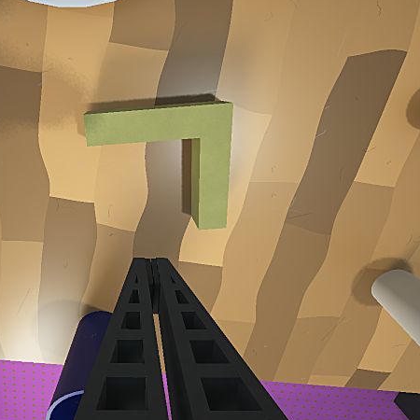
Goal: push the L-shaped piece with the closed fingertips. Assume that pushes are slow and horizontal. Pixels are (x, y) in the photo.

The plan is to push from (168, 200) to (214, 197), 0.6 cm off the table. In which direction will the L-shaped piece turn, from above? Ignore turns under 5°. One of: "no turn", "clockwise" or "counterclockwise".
counterclockwise
